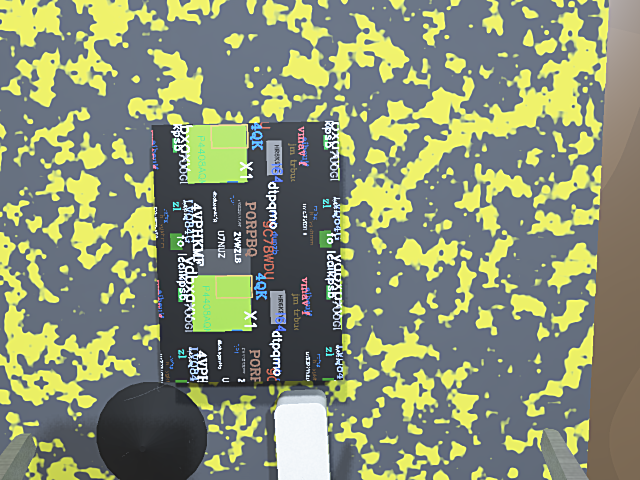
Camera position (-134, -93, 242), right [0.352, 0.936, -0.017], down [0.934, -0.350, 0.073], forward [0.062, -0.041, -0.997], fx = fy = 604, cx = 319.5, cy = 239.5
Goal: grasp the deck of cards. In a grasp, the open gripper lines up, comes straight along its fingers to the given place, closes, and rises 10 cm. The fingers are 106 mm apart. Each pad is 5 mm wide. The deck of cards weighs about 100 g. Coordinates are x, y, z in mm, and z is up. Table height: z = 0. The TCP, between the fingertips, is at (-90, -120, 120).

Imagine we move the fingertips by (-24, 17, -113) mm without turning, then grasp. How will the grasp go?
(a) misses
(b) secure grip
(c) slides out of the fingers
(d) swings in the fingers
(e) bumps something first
e

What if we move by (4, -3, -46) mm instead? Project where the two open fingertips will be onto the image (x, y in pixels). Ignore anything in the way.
(109, 392) and (481, 388)

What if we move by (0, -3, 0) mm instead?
(18, 446) and (525, 442)
